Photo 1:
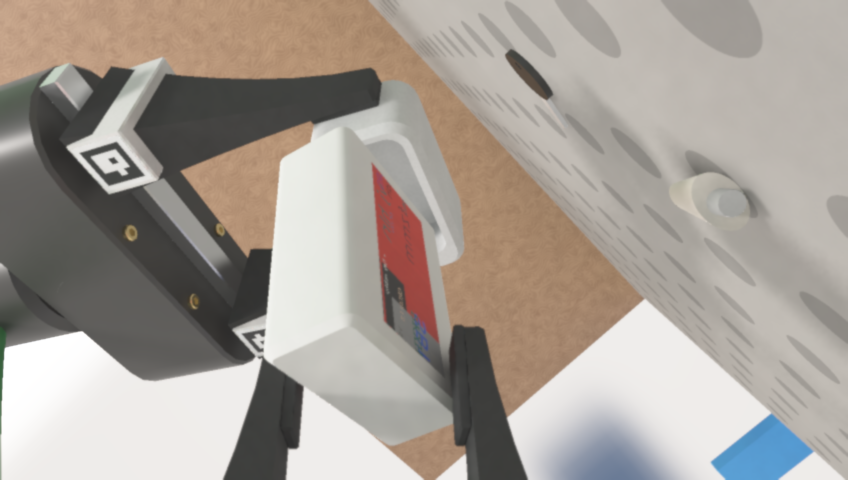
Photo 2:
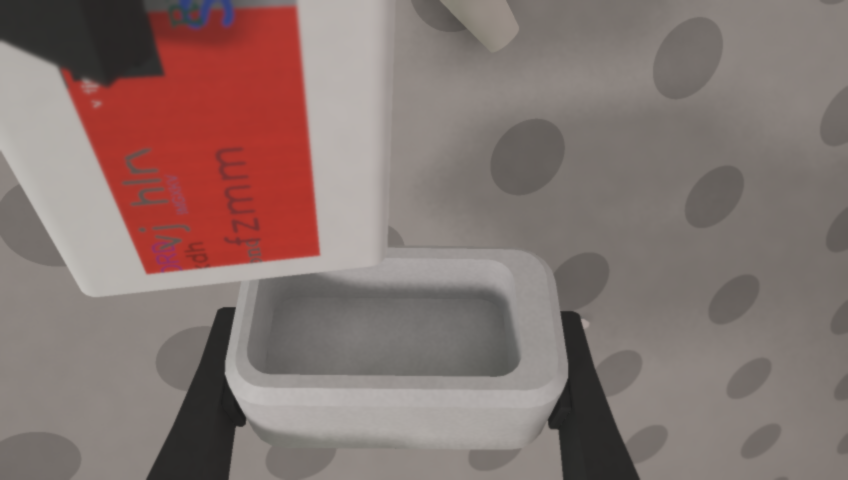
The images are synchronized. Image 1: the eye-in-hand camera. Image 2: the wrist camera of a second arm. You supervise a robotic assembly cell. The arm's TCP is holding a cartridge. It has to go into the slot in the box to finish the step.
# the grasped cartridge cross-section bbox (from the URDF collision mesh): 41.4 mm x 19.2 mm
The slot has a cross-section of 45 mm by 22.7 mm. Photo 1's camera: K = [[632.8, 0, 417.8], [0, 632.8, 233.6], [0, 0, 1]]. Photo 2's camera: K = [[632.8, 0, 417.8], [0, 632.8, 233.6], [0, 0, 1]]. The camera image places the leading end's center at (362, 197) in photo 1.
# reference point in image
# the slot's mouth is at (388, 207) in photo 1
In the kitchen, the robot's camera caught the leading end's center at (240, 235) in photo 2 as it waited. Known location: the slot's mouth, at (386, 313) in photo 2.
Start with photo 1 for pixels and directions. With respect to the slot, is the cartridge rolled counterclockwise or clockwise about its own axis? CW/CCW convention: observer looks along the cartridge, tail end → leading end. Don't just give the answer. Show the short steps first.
Across its leading end, its midline runs from (334, 211) to (390, 182)
Matched to the slot, that would run from (331, 207) to (393, 186)
So it's rolled about 11° counterclockwise
Final answer: Counterclockwise
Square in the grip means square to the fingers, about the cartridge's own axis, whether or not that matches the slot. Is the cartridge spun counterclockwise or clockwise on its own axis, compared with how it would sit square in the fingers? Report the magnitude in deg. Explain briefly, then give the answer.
Across its leading end, its midline runs from (334, 211) to (390, 182)
Square in the fingers, that would run from (328, 198) to (395, 195)
So it's rolled about 32° counterclockwise
Final answer: 32° counterclockwise
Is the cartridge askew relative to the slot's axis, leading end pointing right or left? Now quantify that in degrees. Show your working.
Leading end at (362, 197)
50 mm back along its center line: (372, 374)
If it were straight, that would be at (347, 374)
The difference has a component of 24.9 px right
At about 5.42 px/mm, that's 24.9 / 5.42 = 4.6 mm
Its tail end leans asin(4.6 / 50) = 5° that way, so its leading end points left
Final answer: 5° left
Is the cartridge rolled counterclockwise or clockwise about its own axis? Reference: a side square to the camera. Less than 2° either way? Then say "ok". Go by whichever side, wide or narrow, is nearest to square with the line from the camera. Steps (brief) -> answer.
Across its leading end, its midline runs from (334, 211) to (390, 182)
Square to the camera, that would run from (328, 198) to (395, 195)
So it's rolled about 31° counterclockwise
Final answer: Counterclockwise
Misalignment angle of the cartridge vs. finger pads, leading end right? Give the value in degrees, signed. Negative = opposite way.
-4
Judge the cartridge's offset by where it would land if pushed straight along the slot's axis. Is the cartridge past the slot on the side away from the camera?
No
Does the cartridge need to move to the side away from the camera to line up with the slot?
Yes
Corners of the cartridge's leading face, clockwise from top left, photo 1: (284, 159), (344, 126), (429, 229), (376, 255)
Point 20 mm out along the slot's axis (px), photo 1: (386, 258)
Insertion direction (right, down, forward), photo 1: [-0.01, -0.70, 0.72]
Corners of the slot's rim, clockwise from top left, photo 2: (263, 256), (512, 259), (524, 377), (242, 374)
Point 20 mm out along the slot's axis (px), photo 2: (383, 244)
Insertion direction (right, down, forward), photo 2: [-0.02, 0.60, 0.80]
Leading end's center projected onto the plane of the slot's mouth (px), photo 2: (263, 302)
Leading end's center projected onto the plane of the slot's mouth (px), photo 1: (366, 149)
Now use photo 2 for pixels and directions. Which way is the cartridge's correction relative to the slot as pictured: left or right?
Right
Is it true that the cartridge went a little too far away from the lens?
Yes
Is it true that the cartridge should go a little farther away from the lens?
No
